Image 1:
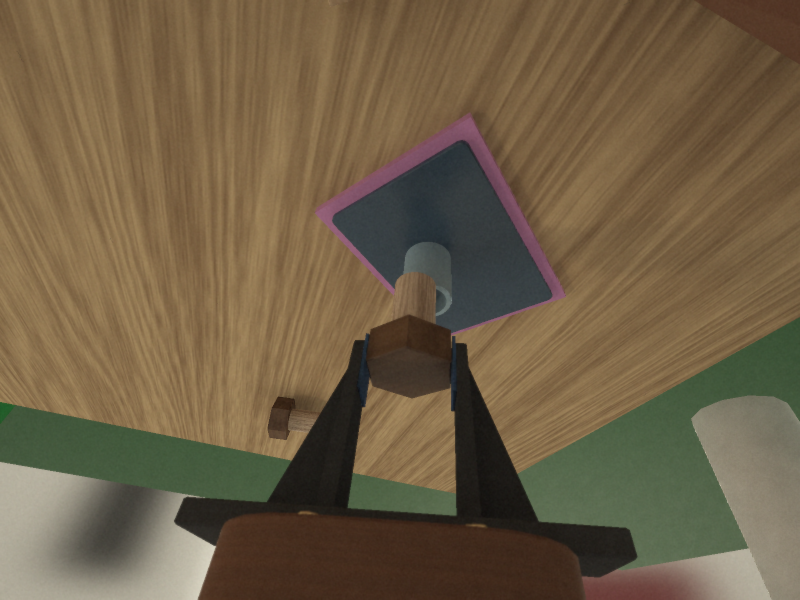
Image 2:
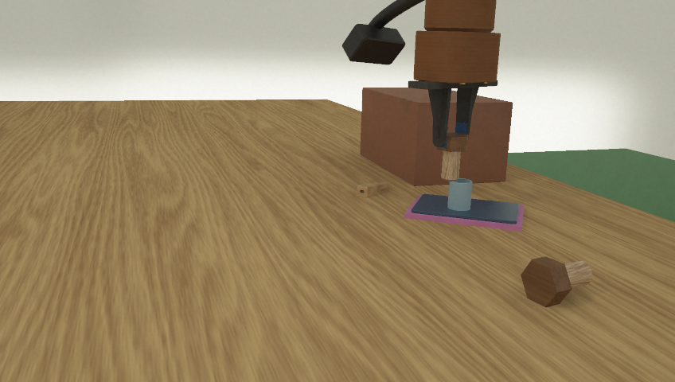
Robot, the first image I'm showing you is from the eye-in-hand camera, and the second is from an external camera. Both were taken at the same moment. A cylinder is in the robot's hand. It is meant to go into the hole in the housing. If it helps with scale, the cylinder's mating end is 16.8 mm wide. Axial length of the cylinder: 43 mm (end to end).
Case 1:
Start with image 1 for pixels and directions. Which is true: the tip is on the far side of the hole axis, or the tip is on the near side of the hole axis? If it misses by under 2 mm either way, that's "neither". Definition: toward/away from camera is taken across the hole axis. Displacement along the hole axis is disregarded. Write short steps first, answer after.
Image 1: tip at (415, 284), hole at (426, 301)
Image 2: tip at (449, 179), hole at (461, 180)
Let g be the gap along the axis, d the offset away from image 1's camera, and s the offset to the right in image 1
s ≈ -4.8 mm
In image 1 it looks -6.7 mm out along the axis: 0.73 g + 0.68 d + 0.01 s = -6.7
In image 2 it looks 0.7 mm out along the axis: 0.98 g - 0.14 d + 0.17 s = 0.7
Solving: g = 0.1 mm, d = -9.9 mm
=> Near side
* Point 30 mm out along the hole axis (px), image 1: (423, 359)
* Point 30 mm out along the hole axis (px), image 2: (463, 150)
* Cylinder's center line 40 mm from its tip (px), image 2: (452, 138)
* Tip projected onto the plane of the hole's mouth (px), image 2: (449, 179)
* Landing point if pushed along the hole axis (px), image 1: (415, 284)

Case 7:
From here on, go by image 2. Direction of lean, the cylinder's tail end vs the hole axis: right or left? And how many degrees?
0°

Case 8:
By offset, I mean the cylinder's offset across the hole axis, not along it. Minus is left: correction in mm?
10.6 mm

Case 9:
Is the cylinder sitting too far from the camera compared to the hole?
Yes
